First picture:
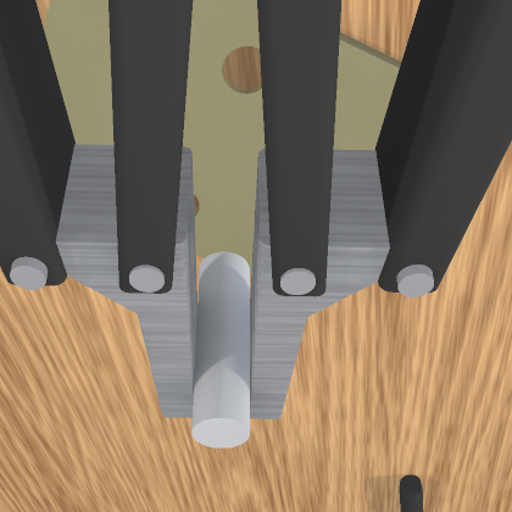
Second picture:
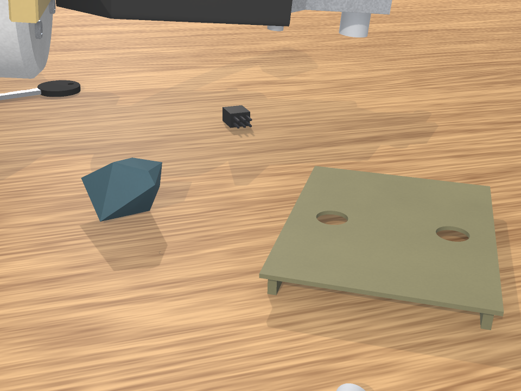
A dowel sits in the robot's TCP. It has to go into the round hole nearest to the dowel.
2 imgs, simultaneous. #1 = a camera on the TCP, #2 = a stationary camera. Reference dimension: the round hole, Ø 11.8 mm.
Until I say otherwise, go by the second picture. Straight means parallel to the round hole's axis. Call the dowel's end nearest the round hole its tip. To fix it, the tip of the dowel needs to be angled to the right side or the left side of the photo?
It needs to be angled to the right side.

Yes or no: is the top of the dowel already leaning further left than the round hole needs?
no

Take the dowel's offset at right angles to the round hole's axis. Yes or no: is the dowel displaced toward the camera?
Yes

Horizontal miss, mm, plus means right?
2.4 mm

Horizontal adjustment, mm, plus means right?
-2.4 mm

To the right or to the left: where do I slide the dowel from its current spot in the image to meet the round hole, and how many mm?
To the left, 2.4 mm
